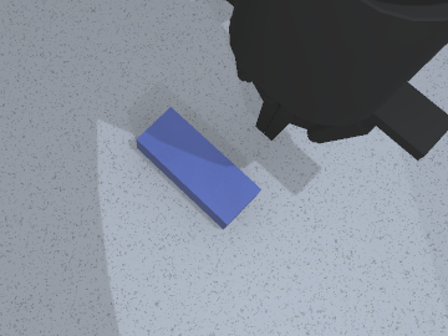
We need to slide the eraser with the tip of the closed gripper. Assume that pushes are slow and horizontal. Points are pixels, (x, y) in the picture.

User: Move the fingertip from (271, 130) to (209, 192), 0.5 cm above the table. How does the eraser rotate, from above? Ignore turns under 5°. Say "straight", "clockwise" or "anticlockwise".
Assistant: clockwise
